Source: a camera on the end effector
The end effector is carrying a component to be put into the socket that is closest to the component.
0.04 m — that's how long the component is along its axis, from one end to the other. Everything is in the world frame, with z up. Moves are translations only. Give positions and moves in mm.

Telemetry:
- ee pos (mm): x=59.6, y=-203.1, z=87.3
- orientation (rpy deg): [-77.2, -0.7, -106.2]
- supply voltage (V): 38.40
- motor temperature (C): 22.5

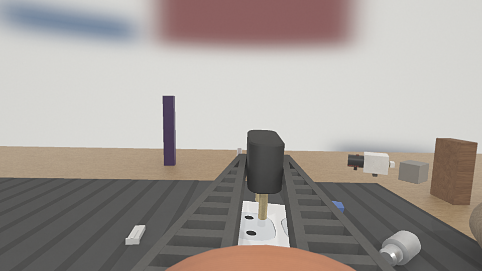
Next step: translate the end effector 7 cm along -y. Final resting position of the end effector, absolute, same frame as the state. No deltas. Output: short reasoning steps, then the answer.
Now at x=59.6, y=-203.1, z=87.3
Move by x=0.0, y=-70.0, z=0.0
x: 59.6 + 0.0 = 59.6
y: -203.1 - 70.0 = -273.1
z: 87.3 + 0.0 = 87.3
=> x=59.6, y=-273.1, z=87.3
